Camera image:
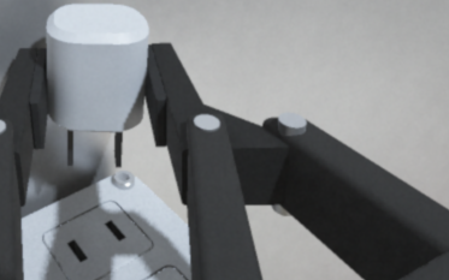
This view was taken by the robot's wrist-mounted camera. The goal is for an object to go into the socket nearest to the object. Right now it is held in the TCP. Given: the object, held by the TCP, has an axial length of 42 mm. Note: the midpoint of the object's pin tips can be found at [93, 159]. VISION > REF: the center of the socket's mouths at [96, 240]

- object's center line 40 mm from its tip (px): [96, 26]
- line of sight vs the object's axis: 49 degrees
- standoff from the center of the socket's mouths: 25 mm
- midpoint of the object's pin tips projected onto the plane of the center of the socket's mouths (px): [98, 229]
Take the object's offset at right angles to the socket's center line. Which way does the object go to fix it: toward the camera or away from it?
Toward the camera, 4 mm.
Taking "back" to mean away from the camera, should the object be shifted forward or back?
forward
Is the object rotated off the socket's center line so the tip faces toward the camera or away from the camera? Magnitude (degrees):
away, 1 degree
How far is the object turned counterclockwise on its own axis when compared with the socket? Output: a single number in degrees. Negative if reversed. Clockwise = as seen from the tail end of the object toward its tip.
-32
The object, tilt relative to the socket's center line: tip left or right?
left
